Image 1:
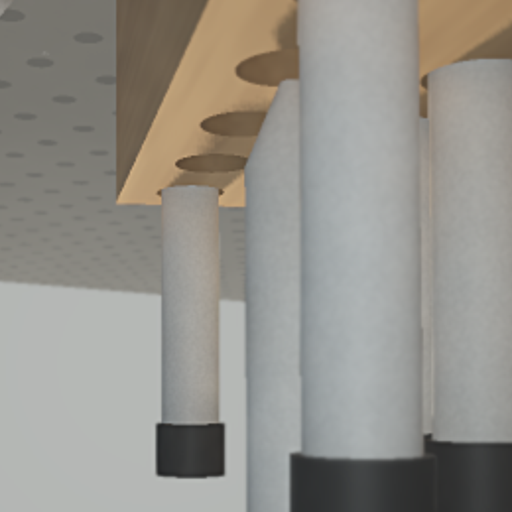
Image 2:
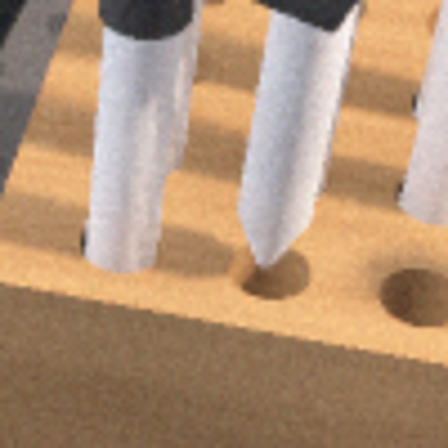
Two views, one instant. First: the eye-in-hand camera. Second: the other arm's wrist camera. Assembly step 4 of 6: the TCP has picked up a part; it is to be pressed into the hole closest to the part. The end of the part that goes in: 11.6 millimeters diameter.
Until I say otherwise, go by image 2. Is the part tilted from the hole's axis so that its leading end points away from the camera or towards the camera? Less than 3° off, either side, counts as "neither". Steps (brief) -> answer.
If it were straight, the part would be seen about 47° from end-on
It's seen about 47° from end-on
Its tail end leans 47 - 47 = 0°
Answer: neither
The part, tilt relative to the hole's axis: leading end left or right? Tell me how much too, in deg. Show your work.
Leading end at (265, 260)
30 mm back along its center line: (293, 114)
If it were straight, that would be at (291, 114)
The difference has a component of 1.5 px right
At about 6.77 px/mm, that's 1.5 / 6.77 = 0.2 mm
Its tail end leans asin(0.2 / 30) = 0° that way
Answer: 0°
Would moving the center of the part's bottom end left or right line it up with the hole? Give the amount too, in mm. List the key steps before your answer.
Leading end at (265, 260), hole at (269, 270)
Gap along the axis ≈ 2.1 mm
Pushed straight in, it lands at (263, 269)
Its miss has a component of 6.3 px left
Scale that way ≈ 6.23 px/mm
Offset = 6.3 / 6.23 = 1.0 mm
Answer: right, 1.0 mm
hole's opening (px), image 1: (289, 69)
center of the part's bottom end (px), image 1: (291, 83)
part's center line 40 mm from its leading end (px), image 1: (293, 407)
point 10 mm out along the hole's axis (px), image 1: (290, 148)
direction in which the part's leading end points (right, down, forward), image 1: [0.00, -1.00, 0.02]
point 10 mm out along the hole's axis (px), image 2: (278, 224)
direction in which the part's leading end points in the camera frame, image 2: [0.01, 0.63, 0.77]
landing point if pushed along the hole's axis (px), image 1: (291, 66)
